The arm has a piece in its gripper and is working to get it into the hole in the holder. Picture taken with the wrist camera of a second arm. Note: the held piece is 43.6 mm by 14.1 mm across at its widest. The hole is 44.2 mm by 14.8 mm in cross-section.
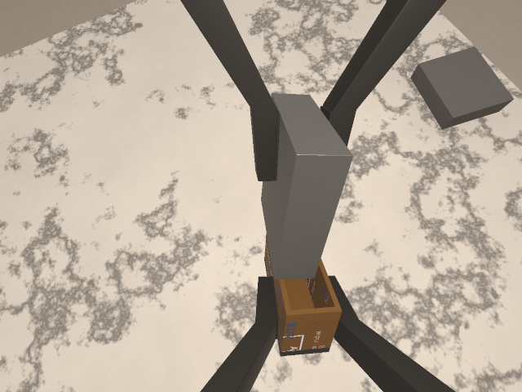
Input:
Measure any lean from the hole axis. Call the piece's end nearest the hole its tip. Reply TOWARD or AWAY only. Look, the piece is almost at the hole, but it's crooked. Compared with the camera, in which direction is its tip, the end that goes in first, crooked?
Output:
AWAY
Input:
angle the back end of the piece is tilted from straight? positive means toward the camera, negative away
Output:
+5°
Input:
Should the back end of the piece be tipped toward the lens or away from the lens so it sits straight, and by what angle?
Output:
Away from the lens, 5°
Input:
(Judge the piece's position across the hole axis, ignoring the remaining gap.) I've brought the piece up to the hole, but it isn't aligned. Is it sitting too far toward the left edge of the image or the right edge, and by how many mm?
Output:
The left edge, 7.0 mm
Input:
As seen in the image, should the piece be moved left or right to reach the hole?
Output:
Right
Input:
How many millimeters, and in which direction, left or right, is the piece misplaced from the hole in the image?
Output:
7.0 mm, left
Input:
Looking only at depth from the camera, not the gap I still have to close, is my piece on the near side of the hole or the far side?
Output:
It's on the far side.
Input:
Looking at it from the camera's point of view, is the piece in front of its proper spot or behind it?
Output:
behind
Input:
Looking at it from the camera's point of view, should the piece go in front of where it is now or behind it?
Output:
front
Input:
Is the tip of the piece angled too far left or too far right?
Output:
Too far left
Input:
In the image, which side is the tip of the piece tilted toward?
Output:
Left
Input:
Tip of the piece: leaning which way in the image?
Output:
Left
